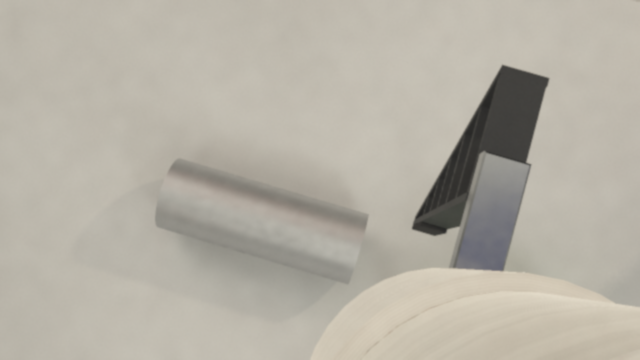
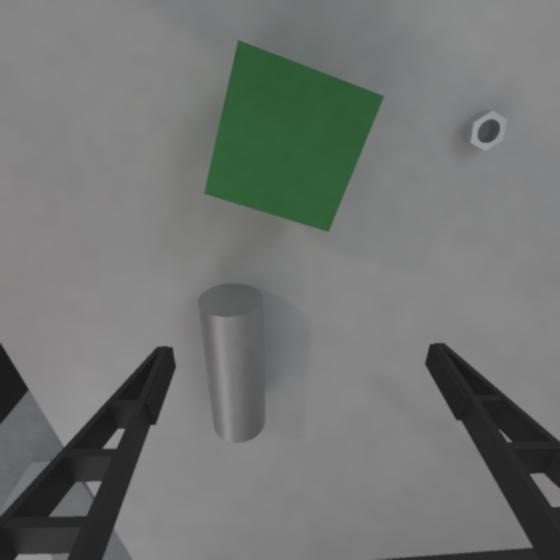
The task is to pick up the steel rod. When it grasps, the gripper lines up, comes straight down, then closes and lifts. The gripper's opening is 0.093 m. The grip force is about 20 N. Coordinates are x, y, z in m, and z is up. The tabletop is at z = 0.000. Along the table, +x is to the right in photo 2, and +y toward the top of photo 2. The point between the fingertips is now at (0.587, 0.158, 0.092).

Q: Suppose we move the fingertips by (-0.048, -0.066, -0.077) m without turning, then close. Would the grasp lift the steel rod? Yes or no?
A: Yes

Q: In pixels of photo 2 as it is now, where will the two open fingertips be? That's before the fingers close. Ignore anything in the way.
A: (143, 357) and (287, 356)

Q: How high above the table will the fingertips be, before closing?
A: 0.015 m
